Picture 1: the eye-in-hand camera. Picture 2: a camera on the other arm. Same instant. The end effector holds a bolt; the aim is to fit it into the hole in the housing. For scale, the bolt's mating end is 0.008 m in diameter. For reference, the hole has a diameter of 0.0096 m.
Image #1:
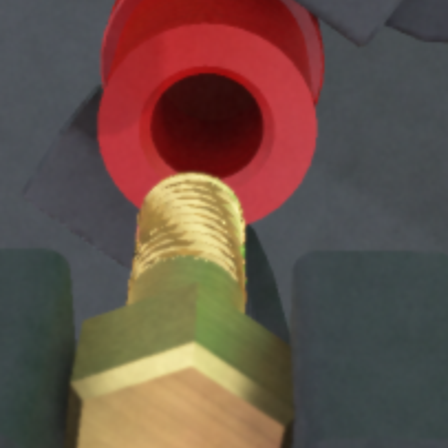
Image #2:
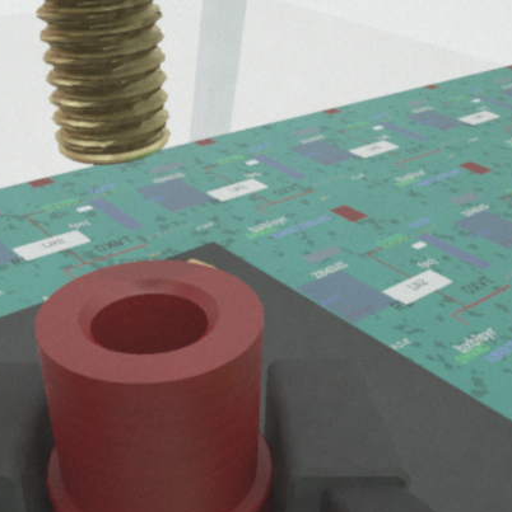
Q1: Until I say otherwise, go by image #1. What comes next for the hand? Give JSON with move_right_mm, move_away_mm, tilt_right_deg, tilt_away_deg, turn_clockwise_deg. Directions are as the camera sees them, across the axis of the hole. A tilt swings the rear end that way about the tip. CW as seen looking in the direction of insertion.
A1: {"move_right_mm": 0.6, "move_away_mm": -1.4, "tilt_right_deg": -1, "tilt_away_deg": -2, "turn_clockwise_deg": 0}
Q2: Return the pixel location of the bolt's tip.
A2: x=191, y=218
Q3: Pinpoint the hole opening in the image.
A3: x=206, y=132
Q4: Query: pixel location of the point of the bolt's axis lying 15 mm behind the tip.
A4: x=184, y=325
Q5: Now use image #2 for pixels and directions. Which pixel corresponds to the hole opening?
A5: x=148, y=313
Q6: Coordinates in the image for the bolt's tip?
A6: x=113, y=144
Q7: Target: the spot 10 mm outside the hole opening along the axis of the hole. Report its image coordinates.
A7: x=140, y=196
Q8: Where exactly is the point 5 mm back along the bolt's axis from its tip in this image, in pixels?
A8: x=105, y=68
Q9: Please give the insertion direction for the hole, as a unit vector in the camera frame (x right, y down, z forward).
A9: [0.06, 0.80, 0.59]
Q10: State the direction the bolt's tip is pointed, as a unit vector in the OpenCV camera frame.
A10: [0.08, 0.79, 0.61]
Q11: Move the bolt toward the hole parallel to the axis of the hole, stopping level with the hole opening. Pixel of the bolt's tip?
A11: x=129, y=315
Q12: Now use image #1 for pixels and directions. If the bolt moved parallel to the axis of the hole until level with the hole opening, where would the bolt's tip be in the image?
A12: x=198, y=147
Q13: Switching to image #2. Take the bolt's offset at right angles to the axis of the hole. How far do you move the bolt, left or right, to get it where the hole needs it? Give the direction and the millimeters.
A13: 1.6 mm right
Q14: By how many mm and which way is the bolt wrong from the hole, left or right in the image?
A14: 1.6 mm left
